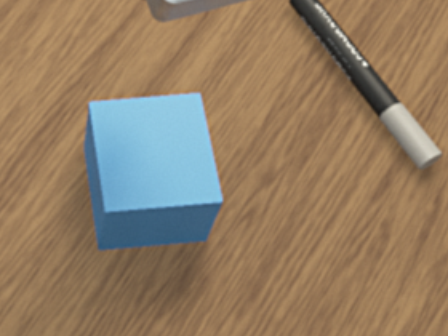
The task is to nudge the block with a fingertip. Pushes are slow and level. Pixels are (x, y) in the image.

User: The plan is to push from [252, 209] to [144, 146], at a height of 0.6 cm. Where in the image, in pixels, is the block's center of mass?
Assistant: [148, 172]

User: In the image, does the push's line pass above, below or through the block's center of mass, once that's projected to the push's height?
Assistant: Above it

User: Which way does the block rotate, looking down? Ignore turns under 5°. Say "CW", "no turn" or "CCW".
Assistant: CCW
